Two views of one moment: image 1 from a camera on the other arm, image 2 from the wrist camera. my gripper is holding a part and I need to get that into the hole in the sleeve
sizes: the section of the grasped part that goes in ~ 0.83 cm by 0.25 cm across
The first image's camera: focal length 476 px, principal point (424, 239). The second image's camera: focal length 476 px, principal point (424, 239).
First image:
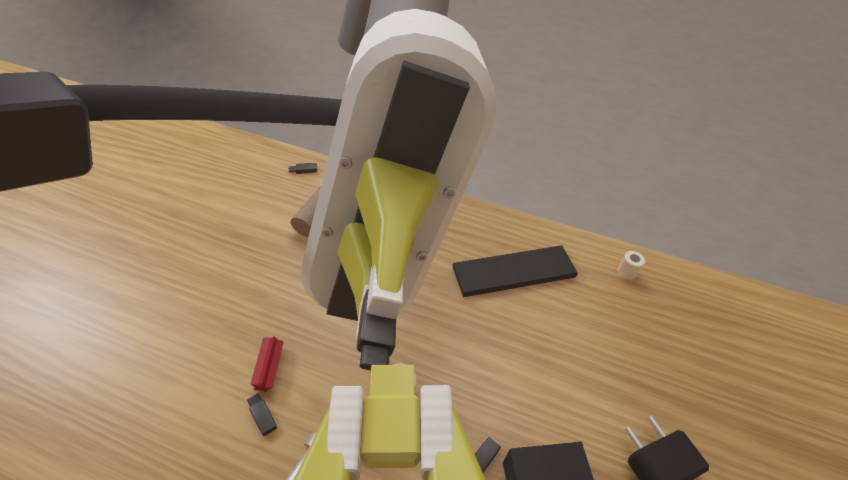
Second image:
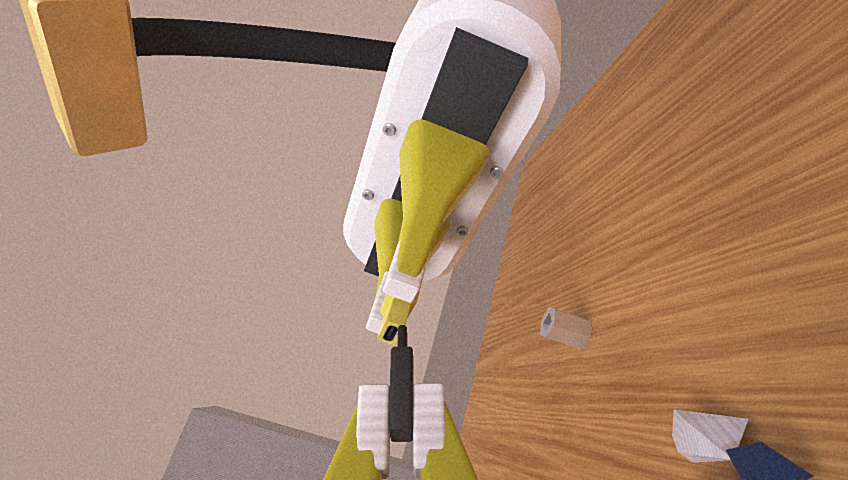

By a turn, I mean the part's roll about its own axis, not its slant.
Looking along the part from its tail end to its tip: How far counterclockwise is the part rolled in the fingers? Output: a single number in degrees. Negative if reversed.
0

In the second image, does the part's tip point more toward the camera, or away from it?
Away

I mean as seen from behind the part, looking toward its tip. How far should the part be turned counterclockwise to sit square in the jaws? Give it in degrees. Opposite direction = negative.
0
